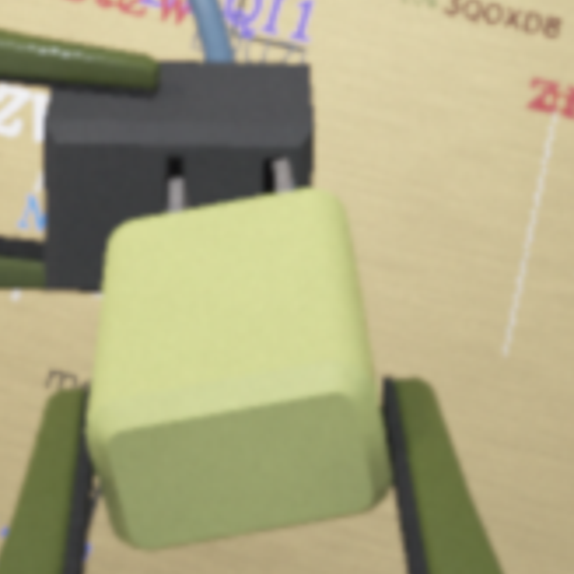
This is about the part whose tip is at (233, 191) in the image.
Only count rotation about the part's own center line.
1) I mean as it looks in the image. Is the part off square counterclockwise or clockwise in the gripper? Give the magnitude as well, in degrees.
counterclockwise, 10°

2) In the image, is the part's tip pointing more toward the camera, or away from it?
away

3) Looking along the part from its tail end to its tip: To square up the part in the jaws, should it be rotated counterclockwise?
no

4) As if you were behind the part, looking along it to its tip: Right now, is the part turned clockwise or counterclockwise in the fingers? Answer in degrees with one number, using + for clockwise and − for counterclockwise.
-10

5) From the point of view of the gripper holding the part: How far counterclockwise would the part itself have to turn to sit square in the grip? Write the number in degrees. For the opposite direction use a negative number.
-10
